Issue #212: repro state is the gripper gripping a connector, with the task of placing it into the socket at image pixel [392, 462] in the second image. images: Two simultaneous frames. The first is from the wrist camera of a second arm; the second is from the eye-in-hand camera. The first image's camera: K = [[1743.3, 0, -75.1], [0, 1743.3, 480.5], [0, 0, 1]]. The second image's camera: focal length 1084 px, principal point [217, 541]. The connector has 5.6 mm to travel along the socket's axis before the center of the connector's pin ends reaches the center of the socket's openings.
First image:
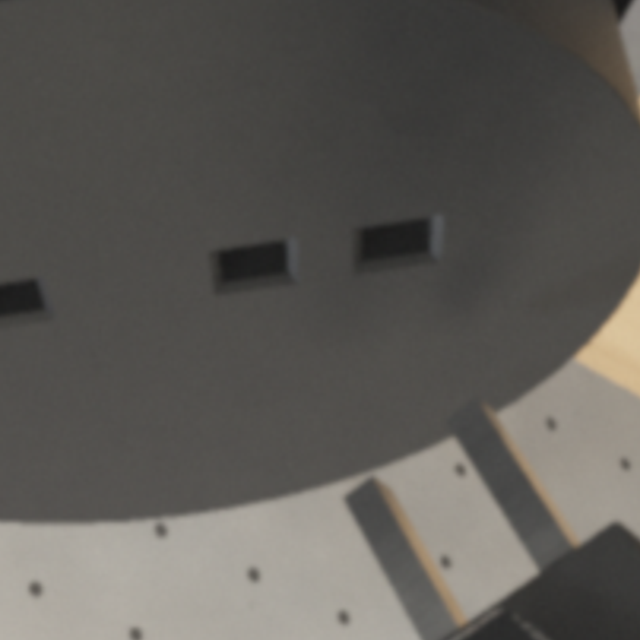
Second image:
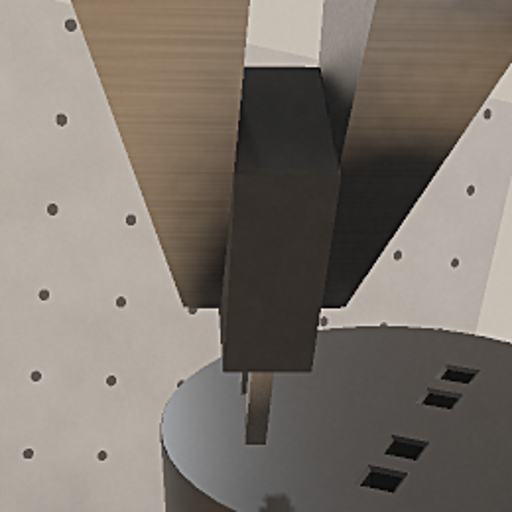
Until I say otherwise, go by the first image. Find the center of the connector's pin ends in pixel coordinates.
[417, 455]
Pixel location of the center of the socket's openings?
[325, 256]
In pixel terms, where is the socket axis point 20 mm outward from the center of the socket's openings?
[381, 581]
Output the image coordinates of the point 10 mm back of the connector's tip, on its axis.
[489, 575]
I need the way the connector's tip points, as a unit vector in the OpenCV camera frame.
[-0.25, -0.72, 0.65]
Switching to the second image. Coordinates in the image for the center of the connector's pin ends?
[252, 411]
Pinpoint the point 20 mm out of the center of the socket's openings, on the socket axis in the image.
[404, 298]
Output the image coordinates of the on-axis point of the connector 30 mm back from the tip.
[273, 188]
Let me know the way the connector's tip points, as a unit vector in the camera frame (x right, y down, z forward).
[-0.04, 0.61, 0.79]
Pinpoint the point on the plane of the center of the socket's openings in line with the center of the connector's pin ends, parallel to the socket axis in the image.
[252, 453]
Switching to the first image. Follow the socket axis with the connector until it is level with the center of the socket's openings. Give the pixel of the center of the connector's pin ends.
[402, 377]
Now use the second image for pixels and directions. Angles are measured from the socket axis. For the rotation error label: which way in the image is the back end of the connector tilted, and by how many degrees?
Right, 6°
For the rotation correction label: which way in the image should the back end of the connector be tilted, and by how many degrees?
Left, 6°
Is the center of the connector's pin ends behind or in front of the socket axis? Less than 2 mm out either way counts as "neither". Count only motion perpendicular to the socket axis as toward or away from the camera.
neither
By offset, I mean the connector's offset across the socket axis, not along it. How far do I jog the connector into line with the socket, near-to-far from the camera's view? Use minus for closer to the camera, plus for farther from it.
-1.5 mm
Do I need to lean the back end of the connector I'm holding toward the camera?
No.
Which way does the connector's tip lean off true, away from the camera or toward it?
Away
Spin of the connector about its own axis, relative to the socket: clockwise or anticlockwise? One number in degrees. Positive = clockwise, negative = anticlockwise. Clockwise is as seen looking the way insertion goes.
-29
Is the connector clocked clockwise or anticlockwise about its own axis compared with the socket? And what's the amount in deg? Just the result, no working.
anticlockwise, 29°
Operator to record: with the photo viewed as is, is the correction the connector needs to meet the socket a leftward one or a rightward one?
Rightward
